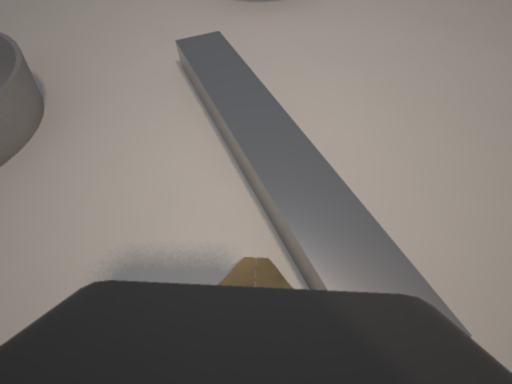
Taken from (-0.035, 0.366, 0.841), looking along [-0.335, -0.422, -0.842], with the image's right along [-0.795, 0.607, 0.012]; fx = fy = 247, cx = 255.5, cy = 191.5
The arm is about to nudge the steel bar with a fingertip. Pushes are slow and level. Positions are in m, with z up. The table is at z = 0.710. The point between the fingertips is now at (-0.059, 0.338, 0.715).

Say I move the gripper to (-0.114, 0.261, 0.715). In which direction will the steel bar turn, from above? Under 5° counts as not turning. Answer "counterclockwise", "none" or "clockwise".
none

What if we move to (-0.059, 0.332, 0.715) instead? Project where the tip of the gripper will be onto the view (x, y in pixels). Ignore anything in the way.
(250, 255)

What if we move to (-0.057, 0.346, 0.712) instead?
(263, 279)
